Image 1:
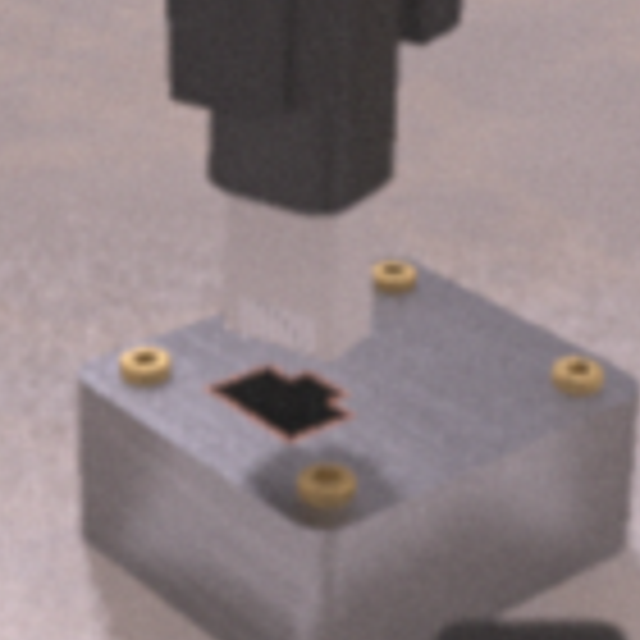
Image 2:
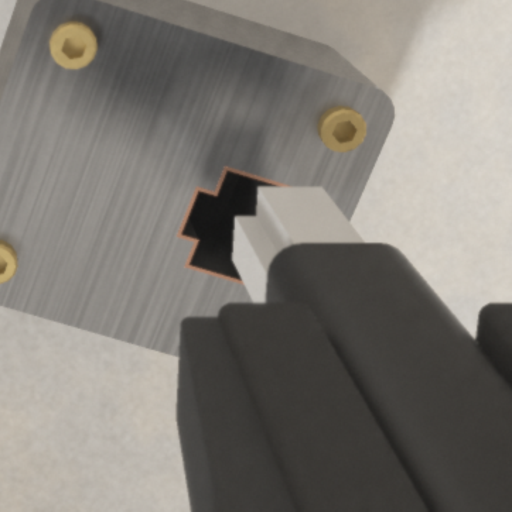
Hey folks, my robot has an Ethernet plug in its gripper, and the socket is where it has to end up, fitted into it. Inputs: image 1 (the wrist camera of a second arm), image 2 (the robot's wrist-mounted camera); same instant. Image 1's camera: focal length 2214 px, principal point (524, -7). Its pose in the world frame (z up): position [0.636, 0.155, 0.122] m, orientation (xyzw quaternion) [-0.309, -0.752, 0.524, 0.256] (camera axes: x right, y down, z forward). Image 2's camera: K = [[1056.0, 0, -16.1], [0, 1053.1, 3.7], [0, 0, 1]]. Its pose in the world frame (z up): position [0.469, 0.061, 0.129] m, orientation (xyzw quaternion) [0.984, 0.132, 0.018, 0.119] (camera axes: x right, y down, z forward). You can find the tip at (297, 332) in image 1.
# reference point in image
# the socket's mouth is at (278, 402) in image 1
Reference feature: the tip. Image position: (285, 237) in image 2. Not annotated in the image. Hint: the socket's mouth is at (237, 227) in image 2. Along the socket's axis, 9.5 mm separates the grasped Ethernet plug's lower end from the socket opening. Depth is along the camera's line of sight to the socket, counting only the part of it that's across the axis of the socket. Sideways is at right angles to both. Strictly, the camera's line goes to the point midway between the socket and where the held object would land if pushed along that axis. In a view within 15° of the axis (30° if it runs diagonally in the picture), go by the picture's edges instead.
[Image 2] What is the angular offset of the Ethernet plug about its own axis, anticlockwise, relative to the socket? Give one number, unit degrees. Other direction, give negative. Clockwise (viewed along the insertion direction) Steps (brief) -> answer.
Across its tip, its midline runs from (243, 237) to (327, 237)
Matched to the socket, that would run from (246, 225) to (324, 248)
So it's rolled about 18° anticlockwise
=> 18

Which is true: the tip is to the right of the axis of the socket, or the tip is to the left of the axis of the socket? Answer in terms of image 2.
right

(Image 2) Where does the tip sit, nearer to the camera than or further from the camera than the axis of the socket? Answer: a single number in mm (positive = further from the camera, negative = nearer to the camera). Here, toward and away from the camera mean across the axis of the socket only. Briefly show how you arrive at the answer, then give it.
Image 2: tip at (285, 237), socket at (237, 227)
Image 1: tip at (297, 332), socket at (278, 402)
Let g be the gap along the axis, d the offset away from image 2's camera, and s the offset to the right in image 2
s ≈ 4.0 mm
In image 2 it looks 3.0 mm out along the axis: 0.48 g + 0.88 d - 0.03 s = 3.0
In image 1 it looks 6.3 mm out along the axis: 0.87 g + 0.02 d - 0.49 s = 6.3
Solving: g = 9.5 mm, d = -1.7 mm
=> -1.7
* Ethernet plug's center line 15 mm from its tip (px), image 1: (301, 181)
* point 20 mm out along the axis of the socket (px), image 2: (286, 319)
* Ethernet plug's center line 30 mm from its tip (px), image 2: (395, 412)
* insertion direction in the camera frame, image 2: [0.00, -0.24, 0.97]
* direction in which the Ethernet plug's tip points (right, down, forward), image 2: [-0.01, -0.24, 0.97]
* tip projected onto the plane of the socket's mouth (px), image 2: (262, 199)
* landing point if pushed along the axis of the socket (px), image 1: (294, 424)
